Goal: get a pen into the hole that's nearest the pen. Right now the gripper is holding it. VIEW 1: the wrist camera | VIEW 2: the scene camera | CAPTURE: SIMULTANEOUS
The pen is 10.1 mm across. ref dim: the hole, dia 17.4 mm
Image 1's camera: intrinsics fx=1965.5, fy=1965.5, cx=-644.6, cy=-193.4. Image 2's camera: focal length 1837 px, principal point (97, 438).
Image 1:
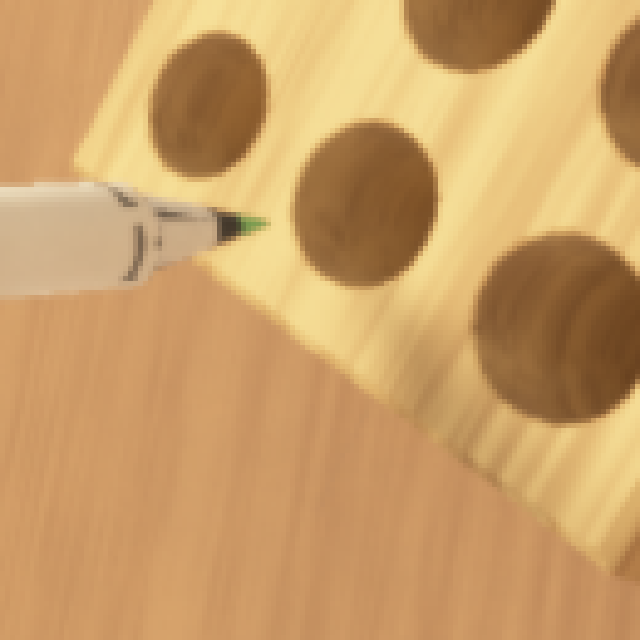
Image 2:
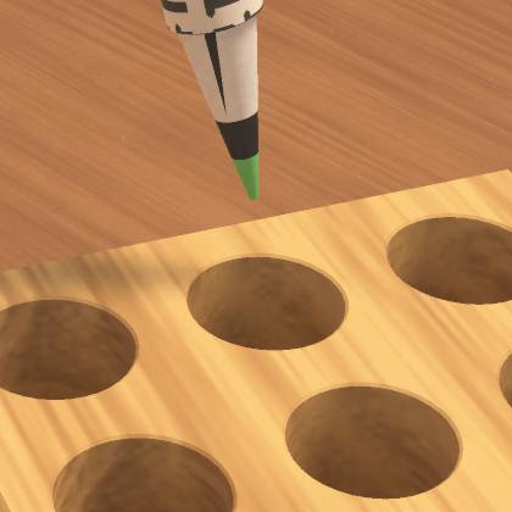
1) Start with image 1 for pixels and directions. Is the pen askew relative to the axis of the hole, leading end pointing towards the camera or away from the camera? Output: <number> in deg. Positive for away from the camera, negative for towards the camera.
8
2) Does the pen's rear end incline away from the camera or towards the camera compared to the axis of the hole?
Towards
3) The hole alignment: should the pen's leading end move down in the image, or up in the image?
Up
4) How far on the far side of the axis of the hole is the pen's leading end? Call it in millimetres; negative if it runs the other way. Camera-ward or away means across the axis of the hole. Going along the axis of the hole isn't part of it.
1.2
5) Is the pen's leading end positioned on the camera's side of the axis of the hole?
No
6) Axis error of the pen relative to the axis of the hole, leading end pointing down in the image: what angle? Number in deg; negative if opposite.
-15
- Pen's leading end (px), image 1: (266, 223)
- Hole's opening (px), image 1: (361, 203)
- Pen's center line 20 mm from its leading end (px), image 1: (125, 233)
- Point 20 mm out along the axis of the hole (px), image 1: (217, 152)
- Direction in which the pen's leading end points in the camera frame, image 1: [0.89, 0.05, 0.45]
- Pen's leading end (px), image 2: (254, 197)
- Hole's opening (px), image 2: (266, 300)
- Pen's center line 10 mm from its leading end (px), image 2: (235, 112)
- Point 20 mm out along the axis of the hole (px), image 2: (282, 141)
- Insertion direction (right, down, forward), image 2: [-0.03, 0.76, 0.65]
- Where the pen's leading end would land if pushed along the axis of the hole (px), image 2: (246, 273)
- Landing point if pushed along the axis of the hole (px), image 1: (337, 247)
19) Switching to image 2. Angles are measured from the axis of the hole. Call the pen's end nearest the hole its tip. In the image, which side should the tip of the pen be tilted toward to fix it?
Left
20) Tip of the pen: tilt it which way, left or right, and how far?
16° to the left
